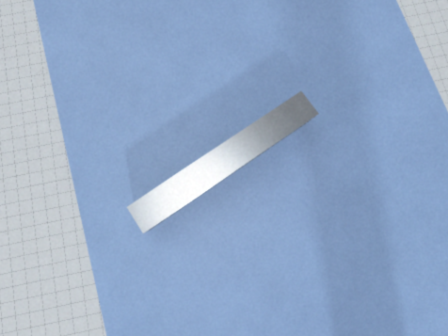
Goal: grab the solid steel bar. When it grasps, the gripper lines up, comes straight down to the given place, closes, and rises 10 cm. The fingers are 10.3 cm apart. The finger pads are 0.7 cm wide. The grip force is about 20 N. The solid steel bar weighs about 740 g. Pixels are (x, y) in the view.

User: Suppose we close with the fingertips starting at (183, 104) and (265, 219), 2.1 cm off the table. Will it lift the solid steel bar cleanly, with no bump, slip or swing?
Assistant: Yes
